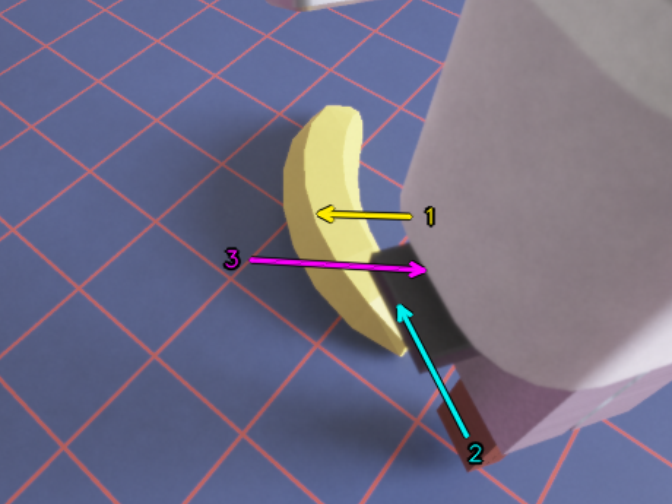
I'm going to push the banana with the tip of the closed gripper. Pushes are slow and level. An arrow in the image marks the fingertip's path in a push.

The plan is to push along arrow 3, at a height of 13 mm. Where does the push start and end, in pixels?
From [251, 259] to [422, 270]

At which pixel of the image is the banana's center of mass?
[334, 206]

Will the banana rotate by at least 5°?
Yes.
